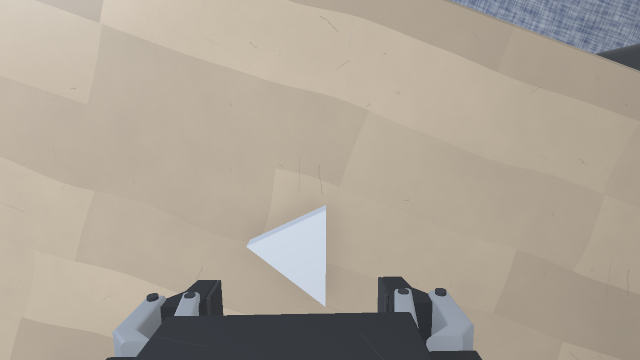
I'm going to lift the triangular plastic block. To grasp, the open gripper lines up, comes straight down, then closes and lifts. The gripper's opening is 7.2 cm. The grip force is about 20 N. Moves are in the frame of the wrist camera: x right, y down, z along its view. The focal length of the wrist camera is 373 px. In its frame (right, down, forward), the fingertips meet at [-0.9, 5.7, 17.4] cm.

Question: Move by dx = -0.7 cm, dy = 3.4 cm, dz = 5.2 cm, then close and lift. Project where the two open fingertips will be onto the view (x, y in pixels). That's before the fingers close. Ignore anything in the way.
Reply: [233, 332] and [352, 330]

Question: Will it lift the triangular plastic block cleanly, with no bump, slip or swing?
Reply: No
